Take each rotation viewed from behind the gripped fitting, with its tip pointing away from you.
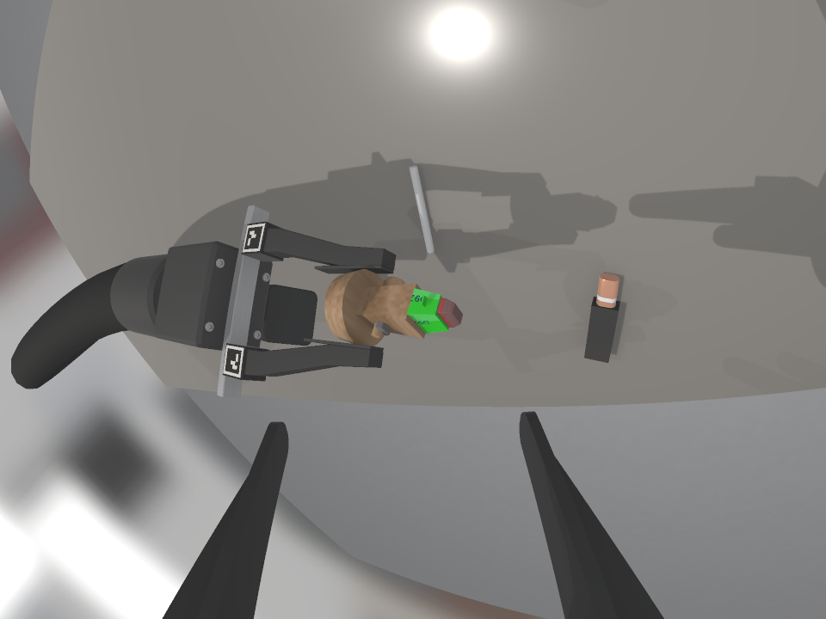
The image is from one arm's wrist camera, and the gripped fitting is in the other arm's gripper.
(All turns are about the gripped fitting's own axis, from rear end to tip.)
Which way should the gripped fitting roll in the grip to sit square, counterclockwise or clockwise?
Clockwise
